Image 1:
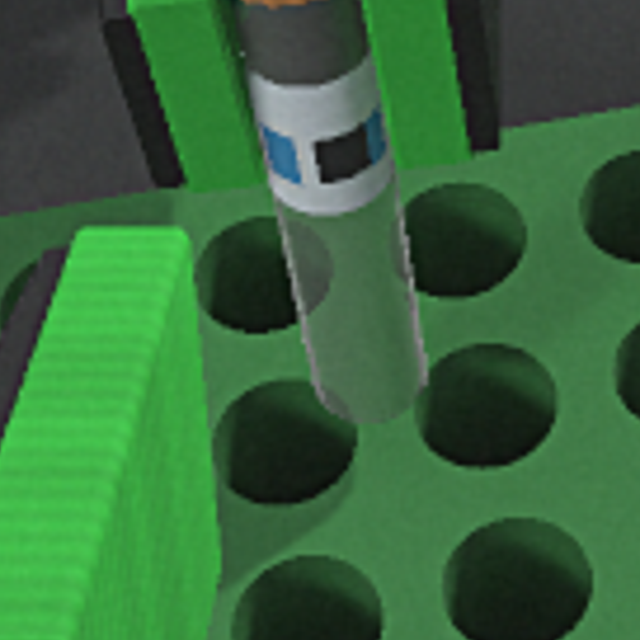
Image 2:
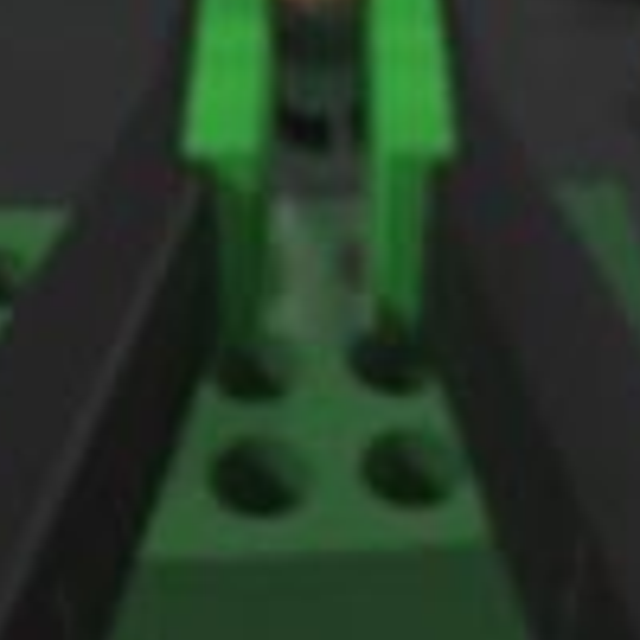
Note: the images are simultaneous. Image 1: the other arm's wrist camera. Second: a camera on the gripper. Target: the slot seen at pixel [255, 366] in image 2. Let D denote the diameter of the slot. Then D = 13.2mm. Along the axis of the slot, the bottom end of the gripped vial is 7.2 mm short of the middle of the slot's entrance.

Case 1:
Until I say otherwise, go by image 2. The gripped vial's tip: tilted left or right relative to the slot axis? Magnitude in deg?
right, 1 degree

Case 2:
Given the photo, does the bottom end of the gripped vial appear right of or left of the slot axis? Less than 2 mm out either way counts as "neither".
right

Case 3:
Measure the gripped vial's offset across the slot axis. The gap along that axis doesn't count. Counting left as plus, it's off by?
-9 mm

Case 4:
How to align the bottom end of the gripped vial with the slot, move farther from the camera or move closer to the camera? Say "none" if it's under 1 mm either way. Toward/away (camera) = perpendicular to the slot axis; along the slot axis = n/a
none

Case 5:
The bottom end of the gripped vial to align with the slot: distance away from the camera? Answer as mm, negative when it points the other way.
0

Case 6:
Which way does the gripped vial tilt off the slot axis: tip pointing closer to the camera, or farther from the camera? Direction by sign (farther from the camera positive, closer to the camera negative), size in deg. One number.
3

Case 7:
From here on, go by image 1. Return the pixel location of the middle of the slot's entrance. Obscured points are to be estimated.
x=485, y=405

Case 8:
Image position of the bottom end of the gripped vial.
x=371, y=381

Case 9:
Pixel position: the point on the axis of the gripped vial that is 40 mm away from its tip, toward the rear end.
x=316, y=87

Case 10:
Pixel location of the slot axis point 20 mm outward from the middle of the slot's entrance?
x=463, y=285

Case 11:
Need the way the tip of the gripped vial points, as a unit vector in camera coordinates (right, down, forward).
[0.03, 0.60, 0.80]

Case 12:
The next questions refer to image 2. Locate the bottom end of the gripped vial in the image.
x=328, y=326

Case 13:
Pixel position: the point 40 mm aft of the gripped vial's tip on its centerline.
x=321, y=83

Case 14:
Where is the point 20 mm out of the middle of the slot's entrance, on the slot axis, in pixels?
x=250, y=255

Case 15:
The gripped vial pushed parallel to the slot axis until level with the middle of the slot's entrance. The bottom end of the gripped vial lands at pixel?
x=328, y=364

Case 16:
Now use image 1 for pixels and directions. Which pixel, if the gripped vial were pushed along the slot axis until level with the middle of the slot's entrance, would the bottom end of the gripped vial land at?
x=381, y=421
